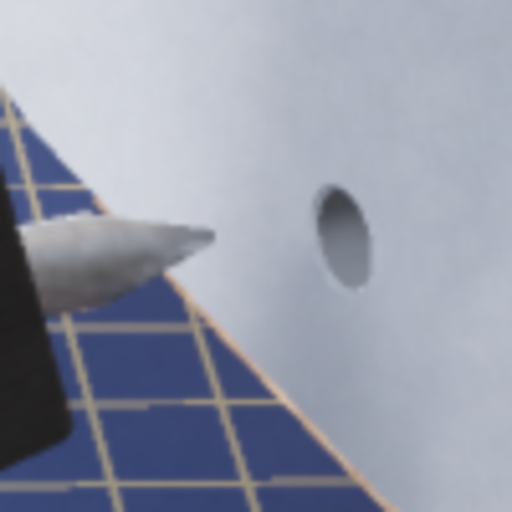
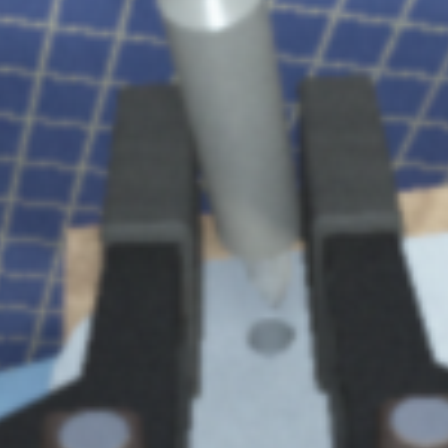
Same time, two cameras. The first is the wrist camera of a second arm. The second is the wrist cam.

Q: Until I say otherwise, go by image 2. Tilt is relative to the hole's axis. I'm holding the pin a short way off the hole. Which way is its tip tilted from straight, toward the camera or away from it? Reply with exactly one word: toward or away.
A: away
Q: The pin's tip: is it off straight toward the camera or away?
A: Away, by 4°.
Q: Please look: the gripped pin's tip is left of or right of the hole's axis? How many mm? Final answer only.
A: Right, 1 mm
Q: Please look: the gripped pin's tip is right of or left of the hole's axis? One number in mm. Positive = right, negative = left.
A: 1
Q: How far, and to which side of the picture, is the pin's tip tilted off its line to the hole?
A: 3° to the right
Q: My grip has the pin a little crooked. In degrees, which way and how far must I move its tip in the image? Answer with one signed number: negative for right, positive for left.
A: 3°
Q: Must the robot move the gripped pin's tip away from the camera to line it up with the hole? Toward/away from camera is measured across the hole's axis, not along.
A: Yes
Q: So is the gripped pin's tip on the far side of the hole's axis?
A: No
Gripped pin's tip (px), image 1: (211, 236)
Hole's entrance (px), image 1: (340, 240)
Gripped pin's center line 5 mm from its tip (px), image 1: (131, 252)
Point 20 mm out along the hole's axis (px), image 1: (5, 316)
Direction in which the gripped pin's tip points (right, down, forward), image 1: [0.90, -0.18, 0.40]
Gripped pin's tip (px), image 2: (277, 306)
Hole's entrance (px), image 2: (270, 334)
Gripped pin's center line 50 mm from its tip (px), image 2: (215, 13)
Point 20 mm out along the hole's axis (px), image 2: (258, 231)
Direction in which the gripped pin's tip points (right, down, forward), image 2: [0.14, 0.67, 0.73]
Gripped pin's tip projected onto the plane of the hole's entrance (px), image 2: (280, 342)
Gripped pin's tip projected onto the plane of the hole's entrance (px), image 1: (331, 209)
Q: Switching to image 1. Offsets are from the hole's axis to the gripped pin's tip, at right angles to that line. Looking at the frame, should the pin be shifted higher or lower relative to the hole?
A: Lower
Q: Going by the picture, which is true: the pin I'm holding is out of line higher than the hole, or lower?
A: higher
